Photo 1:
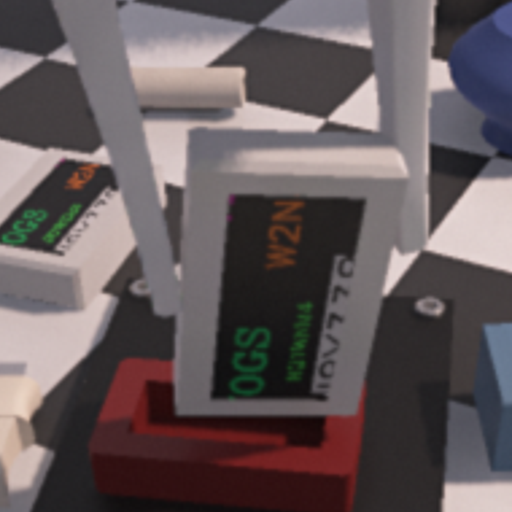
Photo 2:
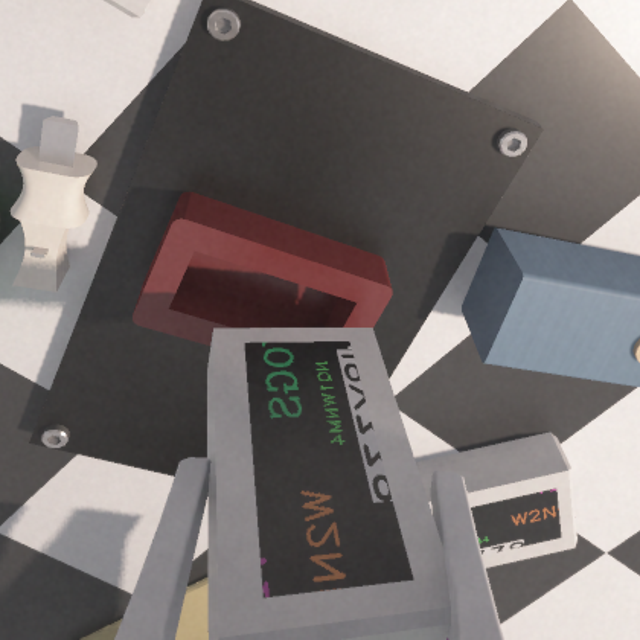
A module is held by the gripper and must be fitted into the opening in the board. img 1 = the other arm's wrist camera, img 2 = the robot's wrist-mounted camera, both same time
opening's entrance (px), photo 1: (230, 413)
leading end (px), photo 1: (263, 398)
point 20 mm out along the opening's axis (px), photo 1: (225, 330)
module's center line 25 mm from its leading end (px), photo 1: (278, 291)
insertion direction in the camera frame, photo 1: [0.03, 0.72, 0.70]
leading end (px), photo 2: (290, 343)
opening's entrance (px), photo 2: (264, 305)
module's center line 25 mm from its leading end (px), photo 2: (308, 457)
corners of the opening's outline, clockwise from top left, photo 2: (194, 250), (357, 302), (327, 355), (168, 309)
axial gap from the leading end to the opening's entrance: 6.4 mm
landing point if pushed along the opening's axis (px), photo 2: (289, 322)
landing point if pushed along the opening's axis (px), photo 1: (264, 423)

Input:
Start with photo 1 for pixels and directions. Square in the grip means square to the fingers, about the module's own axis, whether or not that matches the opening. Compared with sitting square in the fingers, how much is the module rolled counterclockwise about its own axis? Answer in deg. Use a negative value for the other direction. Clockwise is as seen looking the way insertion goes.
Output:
-9

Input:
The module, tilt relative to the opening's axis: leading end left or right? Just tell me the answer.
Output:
left

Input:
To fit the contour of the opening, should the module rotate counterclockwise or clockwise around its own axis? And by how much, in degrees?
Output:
clockwise, 14°

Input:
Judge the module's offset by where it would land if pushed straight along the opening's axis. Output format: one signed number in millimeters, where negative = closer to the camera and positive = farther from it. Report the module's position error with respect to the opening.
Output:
-3.5

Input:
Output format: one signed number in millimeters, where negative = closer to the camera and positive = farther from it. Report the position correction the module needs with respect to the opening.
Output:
3.5

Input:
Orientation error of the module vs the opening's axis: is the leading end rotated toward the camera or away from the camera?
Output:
away

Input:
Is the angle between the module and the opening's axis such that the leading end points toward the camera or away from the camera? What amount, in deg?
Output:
away, 3°

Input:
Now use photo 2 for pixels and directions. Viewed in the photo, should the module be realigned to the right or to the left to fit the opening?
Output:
Left

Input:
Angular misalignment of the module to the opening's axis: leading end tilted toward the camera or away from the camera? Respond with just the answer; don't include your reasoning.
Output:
toward

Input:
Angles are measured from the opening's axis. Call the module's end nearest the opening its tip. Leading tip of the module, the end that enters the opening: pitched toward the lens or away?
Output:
Toward the lens
